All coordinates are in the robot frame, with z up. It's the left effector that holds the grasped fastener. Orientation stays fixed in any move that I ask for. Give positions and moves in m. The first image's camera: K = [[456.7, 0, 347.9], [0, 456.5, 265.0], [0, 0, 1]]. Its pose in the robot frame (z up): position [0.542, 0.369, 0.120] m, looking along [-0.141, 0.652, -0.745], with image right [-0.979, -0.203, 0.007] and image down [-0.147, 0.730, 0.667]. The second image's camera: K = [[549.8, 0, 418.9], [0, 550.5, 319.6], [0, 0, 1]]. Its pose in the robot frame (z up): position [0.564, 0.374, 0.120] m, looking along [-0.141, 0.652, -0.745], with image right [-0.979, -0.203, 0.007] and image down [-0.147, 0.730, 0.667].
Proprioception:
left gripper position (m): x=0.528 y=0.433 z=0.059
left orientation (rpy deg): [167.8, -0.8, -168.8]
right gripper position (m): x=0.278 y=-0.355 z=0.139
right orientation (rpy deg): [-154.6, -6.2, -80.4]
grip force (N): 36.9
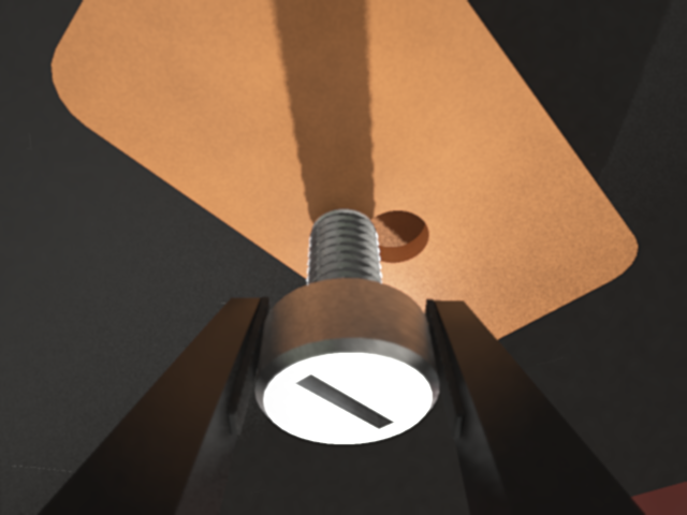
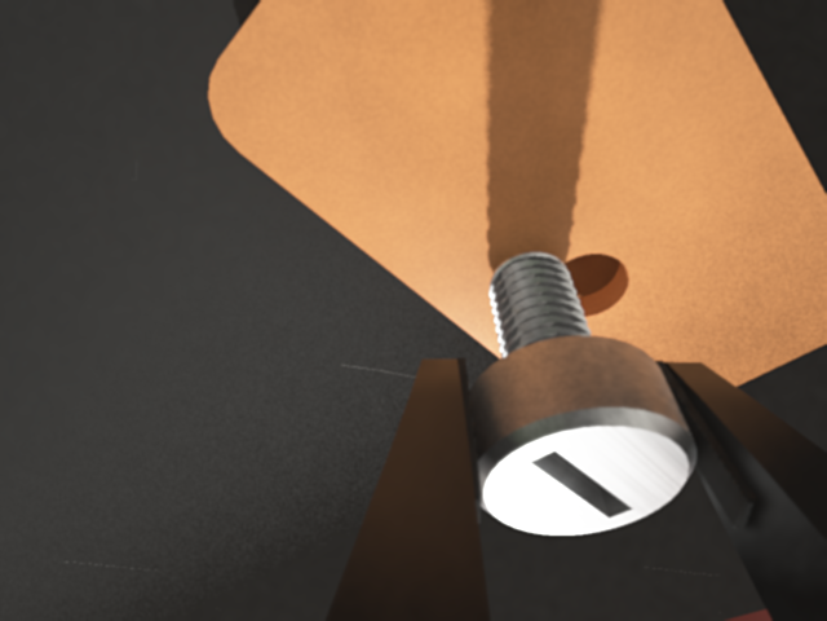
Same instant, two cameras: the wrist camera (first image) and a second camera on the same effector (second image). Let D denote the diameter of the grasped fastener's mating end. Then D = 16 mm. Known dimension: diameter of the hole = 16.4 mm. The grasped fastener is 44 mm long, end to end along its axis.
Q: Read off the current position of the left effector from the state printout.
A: x=0.528 y=0.433 z=0.059
